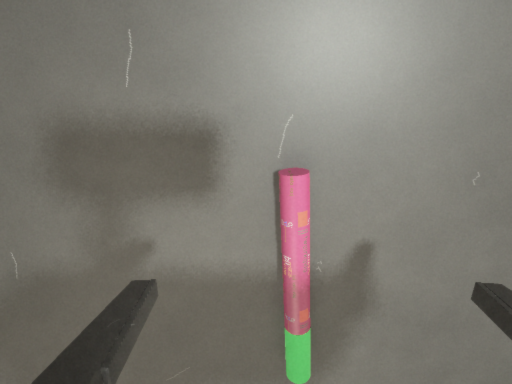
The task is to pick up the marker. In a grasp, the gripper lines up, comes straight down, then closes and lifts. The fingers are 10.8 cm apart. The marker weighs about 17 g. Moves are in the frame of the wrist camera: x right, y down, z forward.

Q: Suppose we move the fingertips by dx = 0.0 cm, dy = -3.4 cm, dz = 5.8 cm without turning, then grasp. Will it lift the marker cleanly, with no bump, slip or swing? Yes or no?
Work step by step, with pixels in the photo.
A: Open fingertips: (194, 189) and (394, 190)
Their height above the table: 0.5 cm
Way in: clear.
The fingers overlap it by 1.1 cm from their tips.
Width at the pads: 1.5 cm
Once gripped, the pads press on it head-on.
Weight: about 17 g
Center of mass: (296, 285), 5.9 cm horizontally from the middle of where it's gripped
The pads can hold that.
Answer: Yes

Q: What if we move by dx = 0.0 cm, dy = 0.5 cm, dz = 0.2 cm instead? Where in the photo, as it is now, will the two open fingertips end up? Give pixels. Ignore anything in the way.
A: (159, 298) and (467, 301)

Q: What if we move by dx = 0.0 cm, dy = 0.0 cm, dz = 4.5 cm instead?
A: (187, 258) and (406, 259)
